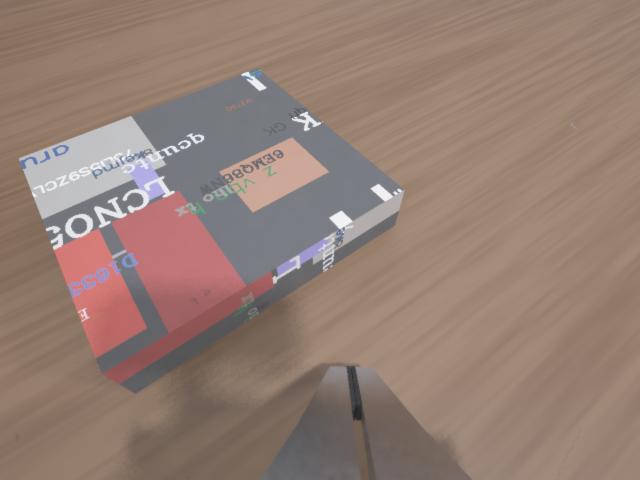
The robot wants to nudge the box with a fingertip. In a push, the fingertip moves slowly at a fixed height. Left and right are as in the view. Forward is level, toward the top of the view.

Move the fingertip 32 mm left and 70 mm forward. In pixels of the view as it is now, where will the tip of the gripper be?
(280, 231)

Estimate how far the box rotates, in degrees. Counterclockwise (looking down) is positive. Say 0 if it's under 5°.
7

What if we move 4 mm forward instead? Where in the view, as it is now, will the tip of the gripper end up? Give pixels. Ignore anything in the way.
(350, 363)

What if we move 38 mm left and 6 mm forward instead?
(255, 358)
